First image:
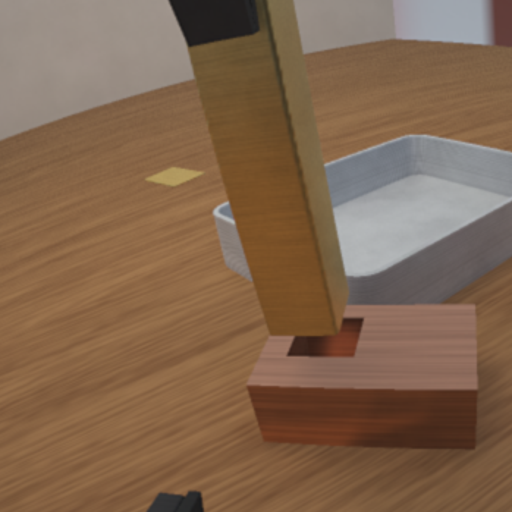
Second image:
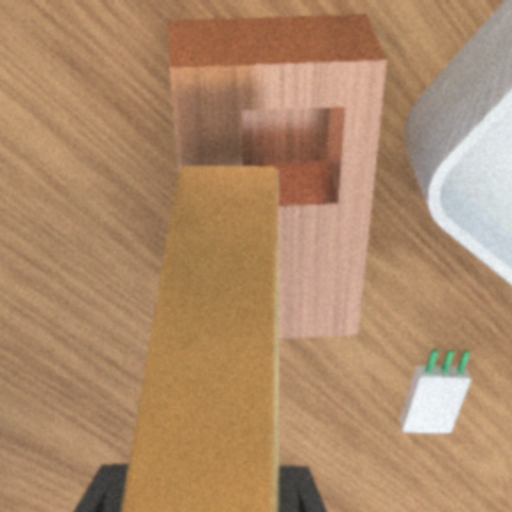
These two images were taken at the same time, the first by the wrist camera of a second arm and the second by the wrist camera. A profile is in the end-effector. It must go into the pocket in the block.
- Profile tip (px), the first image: (310, 312)
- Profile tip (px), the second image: (229, 214)
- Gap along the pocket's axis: 19 mm
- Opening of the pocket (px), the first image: (326, 336)
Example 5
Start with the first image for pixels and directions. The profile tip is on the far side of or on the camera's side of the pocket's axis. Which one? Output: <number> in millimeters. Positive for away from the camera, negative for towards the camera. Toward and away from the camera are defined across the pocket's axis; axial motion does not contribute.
-15
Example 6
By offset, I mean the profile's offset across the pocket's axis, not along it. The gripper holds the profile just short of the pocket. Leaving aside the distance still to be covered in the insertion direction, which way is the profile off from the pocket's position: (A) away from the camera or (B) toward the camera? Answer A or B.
B
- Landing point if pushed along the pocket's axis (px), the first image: (320, 365)
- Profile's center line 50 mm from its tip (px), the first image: (270, 149)
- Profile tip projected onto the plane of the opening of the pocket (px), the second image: (224, 167)
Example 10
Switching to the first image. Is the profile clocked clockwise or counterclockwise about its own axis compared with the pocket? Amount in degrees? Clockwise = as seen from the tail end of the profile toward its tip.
0 deg
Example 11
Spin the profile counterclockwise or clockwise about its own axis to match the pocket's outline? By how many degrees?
0 deg
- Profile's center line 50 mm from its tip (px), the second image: (217, 367)
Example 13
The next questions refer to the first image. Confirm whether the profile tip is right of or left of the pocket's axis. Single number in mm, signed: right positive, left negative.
-4
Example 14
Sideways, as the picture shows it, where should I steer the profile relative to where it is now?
Further right
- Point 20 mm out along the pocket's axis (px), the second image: (303, 207)
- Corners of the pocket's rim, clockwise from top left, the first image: (302, 317), (364, 317), (353, 357), (286, 356)
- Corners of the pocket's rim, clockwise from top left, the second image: (241, 110), (345, 106), (338, 203), (243, 208)
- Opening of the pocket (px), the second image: (292, 159)
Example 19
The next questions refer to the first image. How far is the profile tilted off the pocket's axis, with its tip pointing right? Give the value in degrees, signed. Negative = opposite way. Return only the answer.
3
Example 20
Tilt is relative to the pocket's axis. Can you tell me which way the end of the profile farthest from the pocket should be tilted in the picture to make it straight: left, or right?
Right
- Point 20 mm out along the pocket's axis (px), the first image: (317, 283)
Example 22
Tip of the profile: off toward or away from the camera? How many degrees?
Away, 5°
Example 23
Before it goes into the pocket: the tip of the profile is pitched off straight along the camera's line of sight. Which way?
Away from the lens
